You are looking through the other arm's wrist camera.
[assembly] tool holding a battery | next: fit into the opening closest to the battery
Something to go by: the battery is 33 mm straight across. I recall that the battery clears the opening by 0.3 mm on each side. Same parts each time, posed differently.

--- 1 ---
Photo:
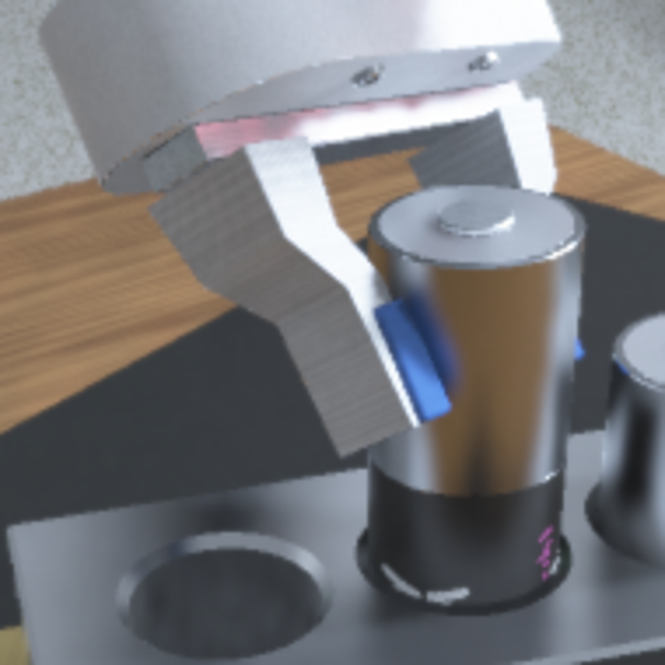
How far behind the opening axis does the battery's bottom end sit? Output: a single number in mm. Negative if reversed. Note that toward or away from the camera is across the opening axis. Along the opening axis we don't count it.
0.0

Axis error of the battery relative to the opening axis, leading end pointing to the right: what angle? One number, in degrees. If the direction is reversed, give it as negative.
0

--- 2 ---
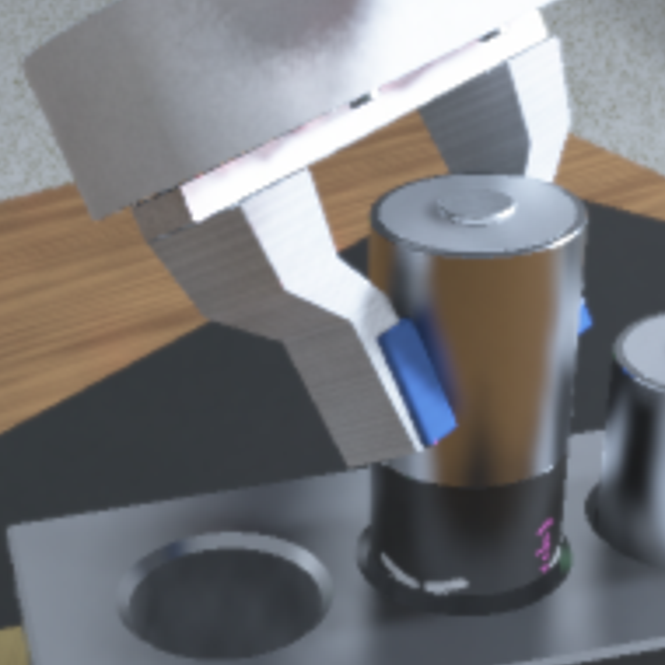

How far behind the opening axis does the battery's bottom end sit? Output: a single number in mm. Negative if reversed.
-0.2

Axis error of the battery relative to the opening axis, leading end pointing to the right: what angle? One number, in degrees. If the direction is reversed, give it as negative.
0

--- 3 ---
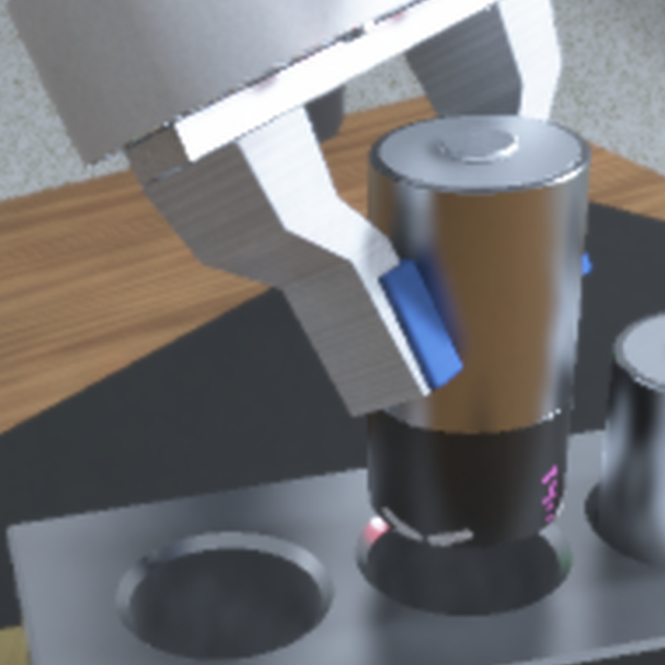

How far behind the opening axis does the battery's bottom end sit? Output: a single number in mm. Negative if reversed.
0.0

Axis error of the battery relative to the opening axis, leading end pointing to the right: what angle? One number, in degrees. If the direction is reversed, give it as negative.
0

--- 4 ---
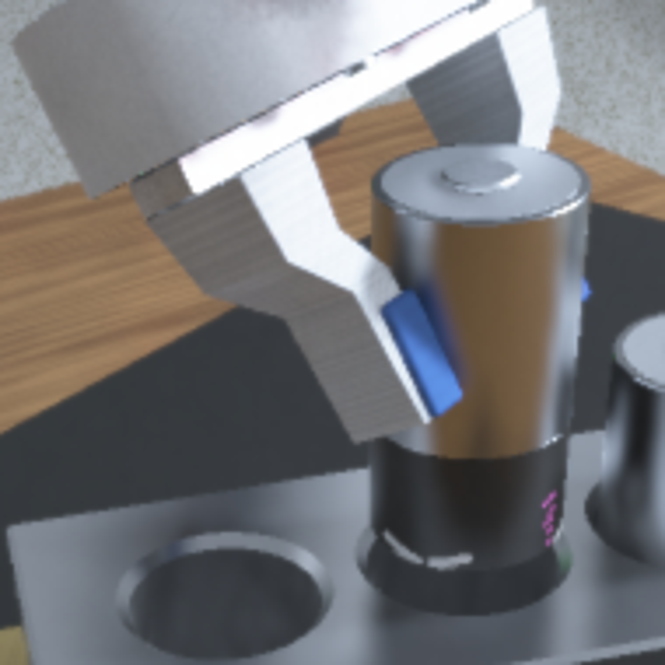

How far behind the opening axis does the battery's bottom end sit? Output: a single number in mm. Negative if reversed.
0.2

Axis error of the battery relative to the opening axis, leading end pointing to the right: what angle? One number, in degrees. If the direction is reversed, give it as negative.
0

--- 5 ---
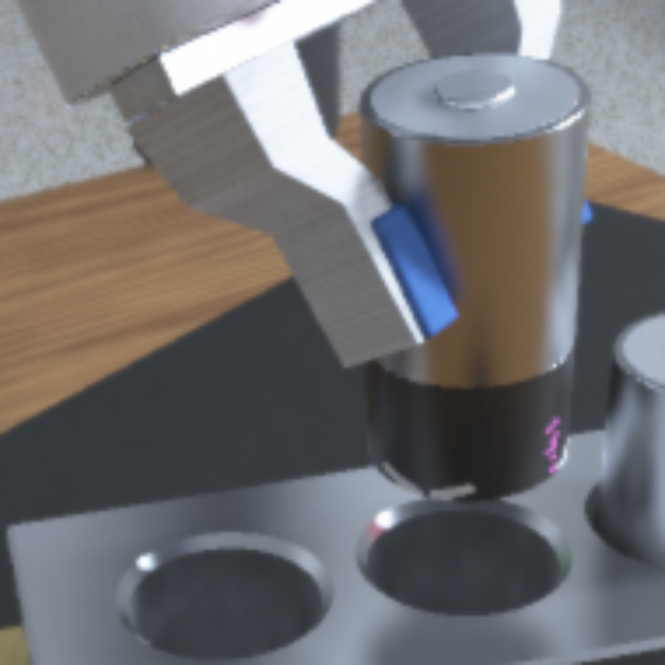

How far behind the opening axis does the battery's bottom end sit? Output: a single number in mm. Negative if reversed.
0.0

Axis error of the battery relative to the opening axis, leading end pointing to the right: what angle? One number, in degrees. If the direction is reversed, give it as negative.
1

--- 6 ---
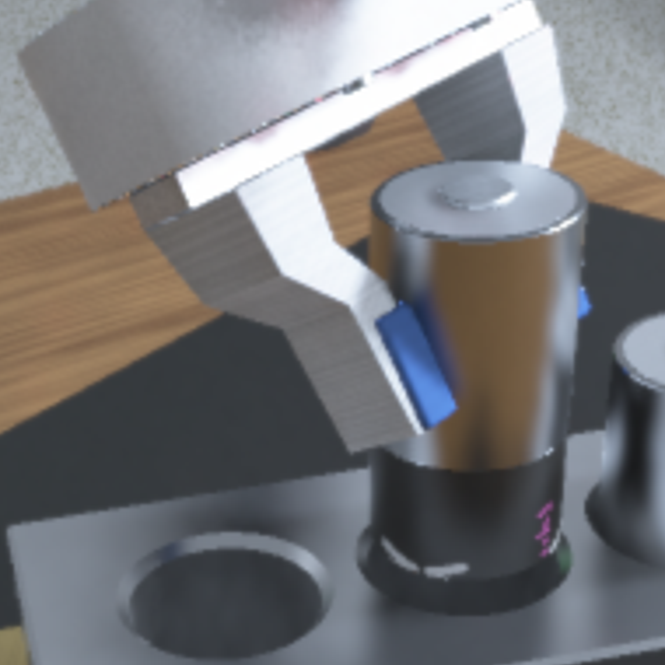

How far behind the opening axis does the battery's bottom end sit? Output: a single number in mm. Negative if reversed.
2.9

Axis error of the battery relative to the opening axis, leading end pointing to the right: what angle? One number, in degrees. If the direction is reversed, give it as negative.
0

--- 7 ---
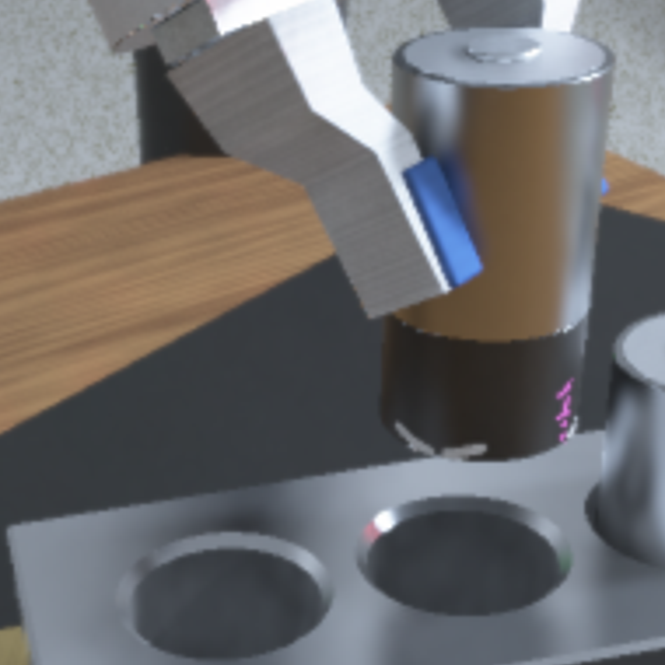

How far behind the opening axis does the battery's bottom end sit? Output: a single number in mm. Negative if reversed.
7.0

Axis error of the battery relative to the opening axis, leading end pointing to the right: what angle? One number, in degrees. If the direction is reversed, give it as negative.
-1

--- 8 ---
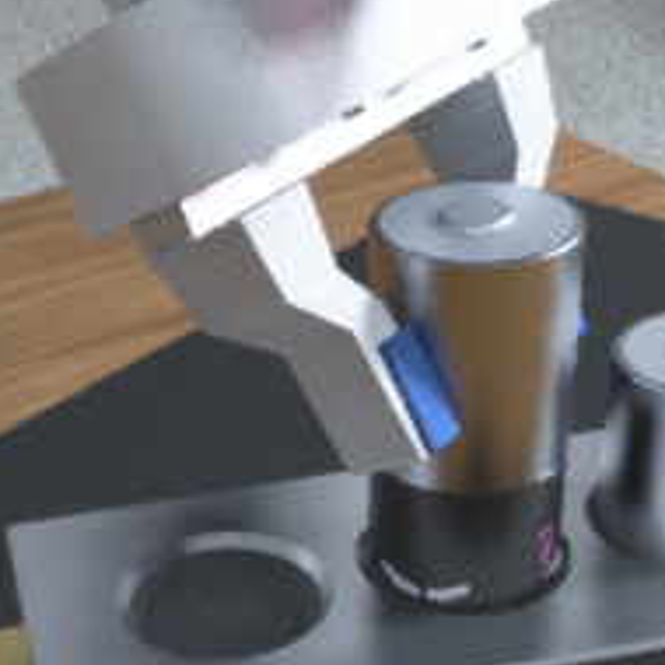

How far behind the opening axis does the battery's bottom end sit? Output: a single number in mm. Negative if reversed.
0.0

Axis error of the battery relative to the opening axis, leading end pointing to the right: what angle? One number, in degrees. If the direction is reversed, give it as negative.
0
